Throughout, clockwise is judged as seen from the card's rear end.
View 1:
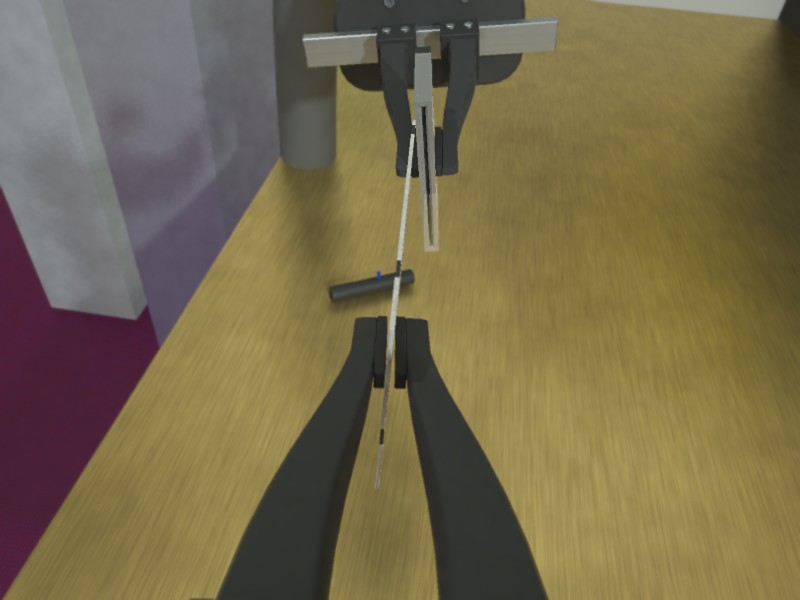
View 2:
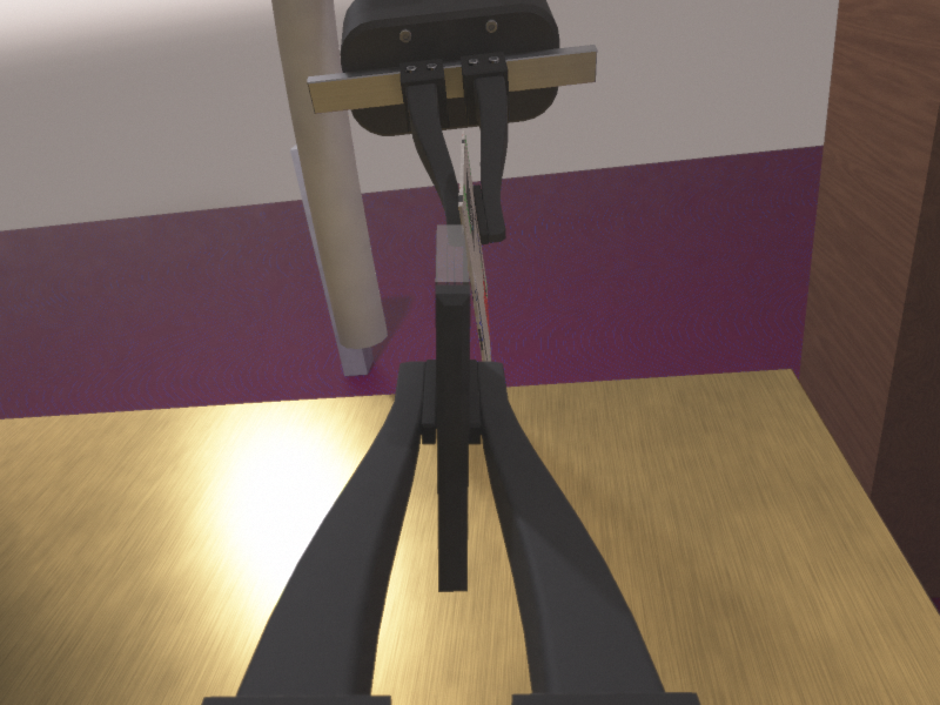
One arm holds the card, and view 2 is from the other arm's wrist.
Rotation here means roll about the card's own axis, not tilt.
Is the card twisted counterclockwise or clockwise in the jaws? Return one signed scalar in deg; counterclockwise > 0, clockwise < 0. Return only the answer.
-3

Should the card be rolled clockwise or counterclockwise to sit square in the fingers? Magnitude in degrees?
Counterclockwise, 3 degrees
